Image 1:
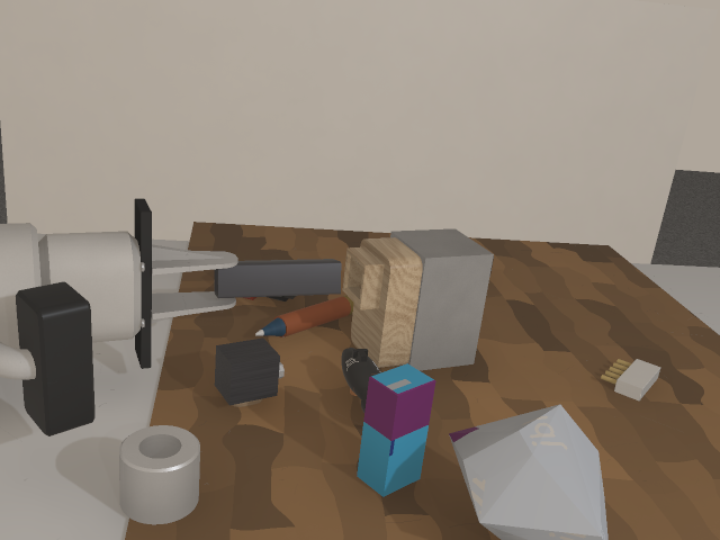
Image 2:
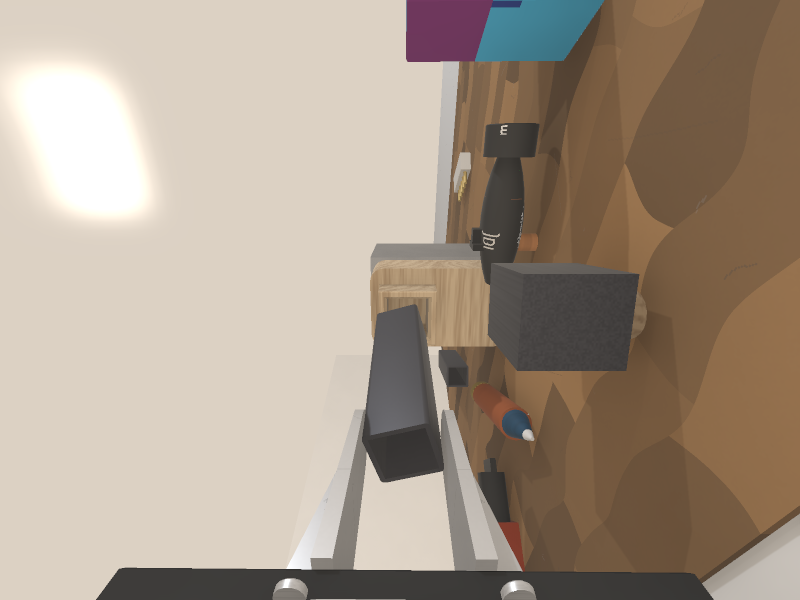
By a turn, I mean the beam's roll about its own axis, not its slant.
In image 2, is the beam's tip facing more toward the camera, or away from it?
Away

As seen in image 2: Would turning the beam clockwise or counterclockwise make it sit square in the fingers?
Clockwise

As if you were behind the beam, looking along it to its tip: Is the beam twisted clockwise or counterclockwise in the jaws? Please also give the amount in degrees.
16° counterclockwise
